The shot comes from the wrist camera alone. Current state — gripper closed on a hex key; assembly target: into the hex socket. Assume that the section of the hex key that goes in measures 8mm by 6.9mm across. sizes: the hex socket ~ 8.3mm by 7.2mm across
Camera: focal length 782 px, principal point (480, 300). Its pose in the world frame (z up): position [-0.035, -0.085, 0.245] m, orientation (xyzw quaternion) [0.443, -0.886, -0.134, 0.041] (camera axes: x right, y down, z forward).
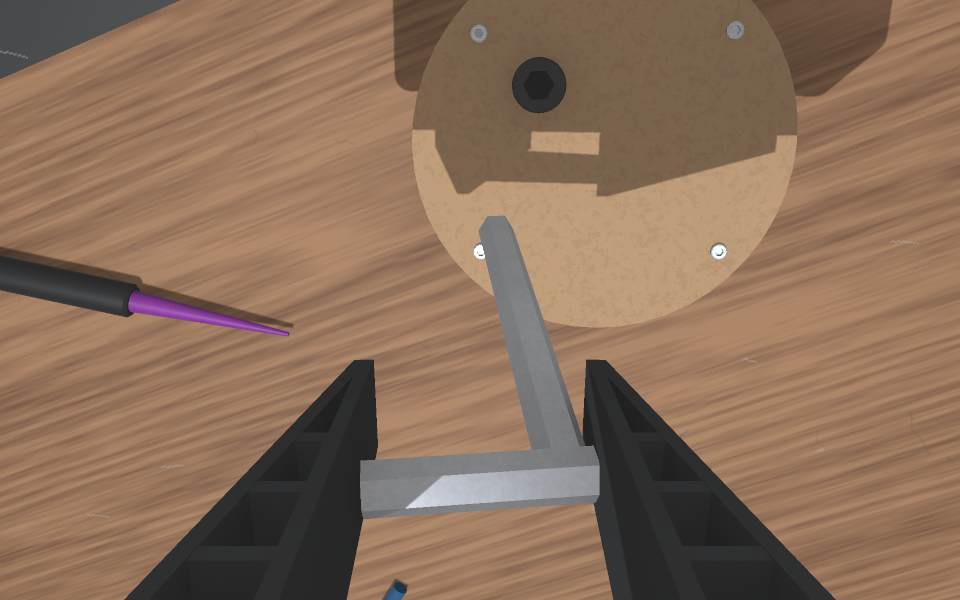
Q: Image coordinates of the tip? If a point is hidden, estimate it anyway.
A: (495, 228)
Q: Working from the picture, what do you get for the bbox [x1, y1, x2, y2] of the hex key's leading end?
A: [481, 216, 509, 240]
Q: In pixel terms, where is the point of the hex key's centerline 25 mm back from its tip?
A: (510, 282)
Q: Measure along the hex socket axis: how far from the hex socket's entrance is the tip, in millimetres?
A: Can't tell exactly when looking along the axis: roughly 27 to 49 mm. A look from the side would settle it.
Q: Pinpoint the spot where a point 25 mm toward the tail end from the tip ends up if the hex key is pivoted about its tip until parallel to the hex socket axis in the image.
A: (492, 252)
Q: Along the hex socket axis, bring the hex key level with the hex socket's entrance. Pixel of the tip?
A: (498, 205)
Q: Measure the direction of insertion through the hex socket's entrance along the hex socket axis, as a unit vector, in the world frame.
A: [0.00, 0.00, -1.00]
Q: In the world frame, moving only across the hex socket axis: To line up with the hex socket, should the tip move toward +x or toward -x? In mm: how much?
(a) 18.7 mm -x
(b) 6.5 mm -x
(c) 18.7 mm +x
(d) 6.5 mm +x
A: c
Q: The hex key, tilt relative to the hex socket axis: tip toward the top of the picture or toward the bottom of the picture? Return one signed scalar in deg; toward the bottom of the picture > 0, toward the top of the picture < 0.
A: -14.5
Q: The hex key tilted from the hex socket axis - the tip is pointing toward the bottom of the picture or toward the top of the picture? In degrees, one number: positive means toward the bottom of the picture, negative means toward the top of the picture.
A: -14.5
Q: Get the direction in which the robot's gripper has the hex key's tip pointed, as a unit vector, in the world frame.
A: [0.29, -0.03, -0.96]
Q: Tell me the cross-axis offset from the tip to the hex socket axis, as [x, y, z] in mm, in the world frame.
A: [18.7, -27.0, 0.0]
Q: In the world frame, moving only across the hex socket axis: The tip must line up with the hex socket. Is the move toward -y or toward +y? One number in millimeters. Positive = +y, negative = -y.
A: -27.0
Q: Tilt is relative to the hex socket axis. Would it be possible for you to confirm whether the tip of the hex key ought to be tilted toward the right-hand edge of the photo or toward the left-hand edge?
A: It ought to be tilted toward the right-hand edge.
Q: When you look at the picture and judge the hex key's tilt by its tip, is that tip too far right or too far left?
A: The tip is too far left.
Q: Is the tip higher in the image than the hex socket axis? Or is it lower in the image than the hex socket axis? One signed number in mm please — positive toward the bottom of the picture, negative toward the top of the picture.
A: +31.2
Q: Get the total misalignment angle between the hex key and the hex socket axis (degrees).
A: 16.9
